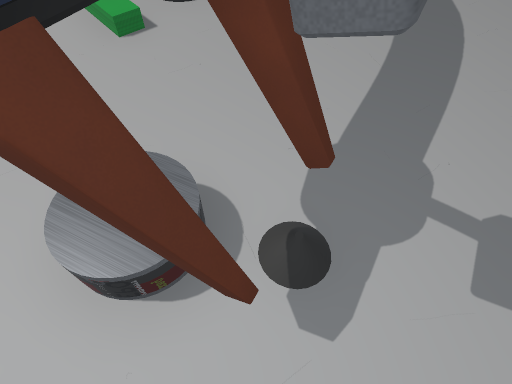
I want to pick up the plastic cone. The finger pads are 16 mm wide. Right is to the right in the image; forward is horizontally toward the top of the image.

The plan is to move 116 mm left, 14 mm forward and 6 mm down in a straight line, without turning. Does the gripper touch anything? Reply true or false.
false
